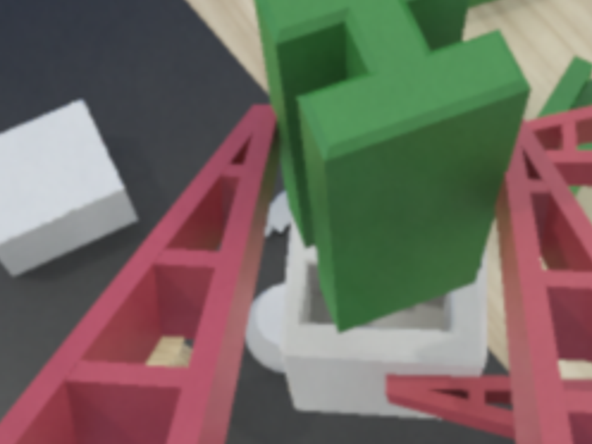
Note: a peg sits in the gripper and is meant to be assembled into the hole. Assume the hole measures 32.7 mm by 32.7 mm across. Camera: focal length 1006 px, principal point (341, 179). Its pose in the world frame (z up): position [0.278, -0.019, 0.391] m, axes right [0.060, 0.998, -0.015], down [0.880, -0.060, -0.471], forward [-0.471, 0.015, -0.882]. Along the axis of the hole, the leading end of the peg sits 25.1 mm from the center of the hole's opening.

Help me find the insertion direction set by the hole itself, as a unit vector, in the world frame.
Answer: [-0.04, 0.01, -1.00]
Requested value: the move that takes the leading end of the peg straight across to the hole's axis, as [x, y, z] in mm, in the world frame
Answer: [-7.6, 0.9, 0.3]
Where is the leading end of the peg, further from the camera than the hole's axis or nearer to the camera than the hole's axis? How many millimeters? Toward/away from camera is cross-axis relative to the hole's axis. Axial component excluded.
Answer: nearer, 7.6 mm
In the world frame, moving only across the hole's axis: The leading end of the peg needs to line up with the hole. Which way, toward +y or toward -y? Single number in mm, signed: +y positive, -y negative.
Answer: 0.9
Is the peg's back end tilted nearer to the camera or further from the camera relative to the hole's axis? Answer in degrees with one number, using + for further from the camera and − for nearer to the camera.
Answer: 0
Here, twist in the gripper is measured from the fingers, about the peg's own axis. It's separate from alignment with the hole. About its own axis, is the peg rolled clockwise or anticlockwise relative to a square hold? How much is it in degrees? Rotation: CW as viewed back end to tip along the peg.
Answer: anticlockwise, 25°
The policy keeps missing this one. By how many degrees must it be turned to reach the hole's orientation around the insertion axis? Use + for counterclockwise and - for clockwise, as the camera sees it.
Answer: -25°
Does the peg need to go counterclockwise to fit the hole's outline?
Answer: No
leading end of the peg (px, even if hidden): (380, 246)
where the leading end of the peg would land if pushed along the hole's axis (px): (378, 288)
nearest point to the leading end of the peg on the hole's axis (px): (381, 211)
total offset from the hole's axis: 7.6 mm
